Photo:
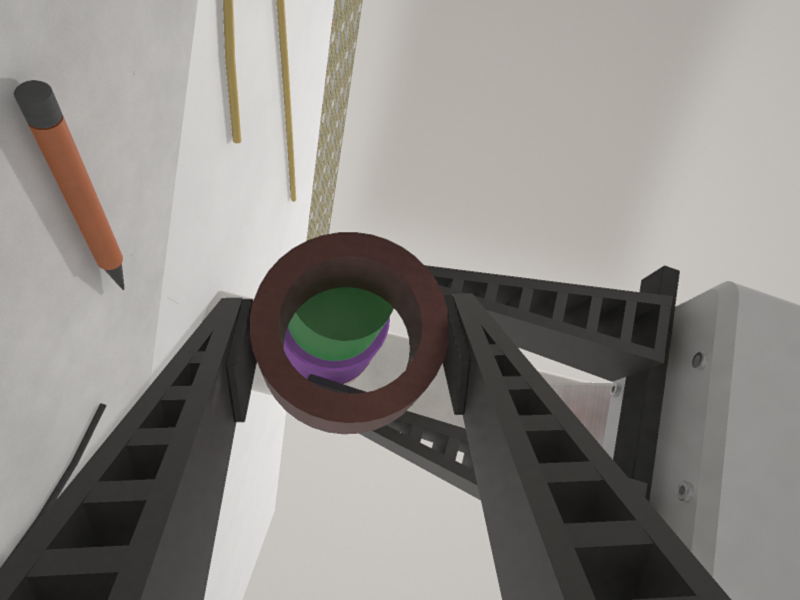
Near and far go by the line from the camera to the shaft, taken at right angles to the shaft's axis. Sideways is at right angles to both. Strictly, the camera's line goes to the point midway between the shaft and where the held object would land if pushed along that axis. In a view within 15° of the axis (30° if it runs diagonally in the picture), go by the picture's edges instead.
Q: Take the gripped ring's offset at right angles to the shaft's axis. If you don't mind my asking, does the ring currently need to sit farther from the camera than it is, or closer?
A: farther
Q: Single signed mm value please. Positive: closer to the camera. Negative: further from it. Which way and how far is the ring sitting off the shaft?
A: 13
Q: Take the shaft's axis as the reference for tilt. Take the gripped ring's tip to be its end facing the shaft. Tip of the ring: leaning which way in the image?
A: Right
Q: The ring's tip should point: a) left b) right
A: a
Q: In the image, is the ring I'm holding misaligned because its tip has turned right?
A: Yes
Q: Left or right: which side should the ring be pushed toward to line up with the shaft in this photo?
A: left
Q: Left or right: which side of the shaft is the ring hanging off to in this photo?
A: right
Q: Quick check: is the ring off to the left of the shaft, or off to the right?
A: It's off to the right.
